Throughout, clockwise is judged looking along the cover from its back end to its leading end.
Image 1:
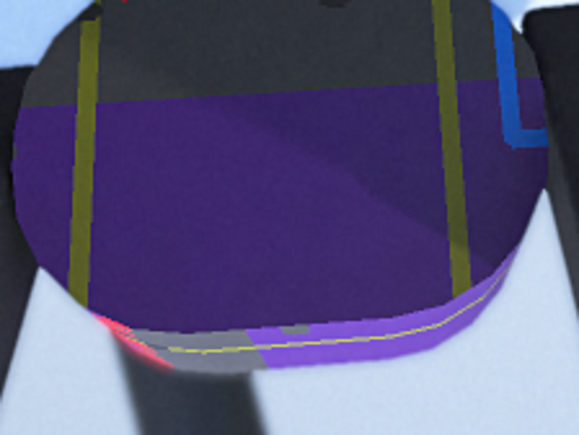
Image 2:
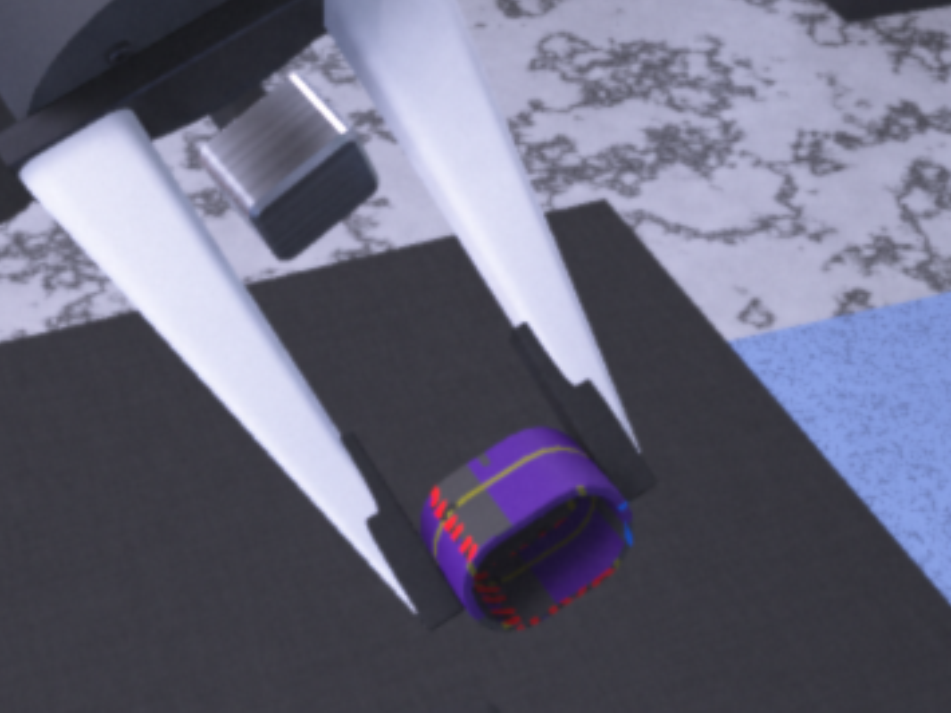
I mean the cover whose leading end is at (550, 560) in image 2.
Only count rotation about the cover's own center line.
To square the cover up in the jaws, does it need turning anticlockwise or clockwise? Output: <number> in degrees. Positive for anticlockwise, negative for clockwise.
2

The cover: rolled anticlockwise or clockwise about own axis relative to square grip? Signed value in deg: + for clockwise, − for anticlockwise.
2
